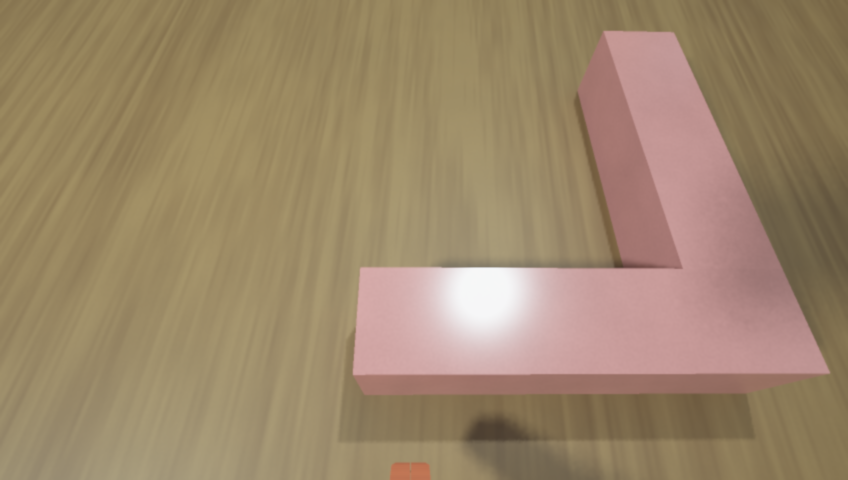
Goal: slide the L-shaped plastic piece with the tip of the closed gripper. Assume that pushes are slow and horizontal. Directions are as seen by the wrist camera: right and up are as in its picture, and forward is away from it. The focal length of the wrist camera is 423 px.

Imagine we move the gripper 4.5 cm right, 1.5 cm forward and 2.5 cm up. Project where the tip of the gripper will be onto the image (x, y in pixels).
[577, 347]

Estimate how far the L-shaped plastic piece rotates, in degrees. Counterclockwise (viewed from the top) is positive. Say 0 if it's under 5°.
0

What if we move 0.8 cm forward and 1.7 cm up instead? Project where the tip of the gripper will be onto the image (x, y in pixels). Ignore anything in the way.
[411, 389]
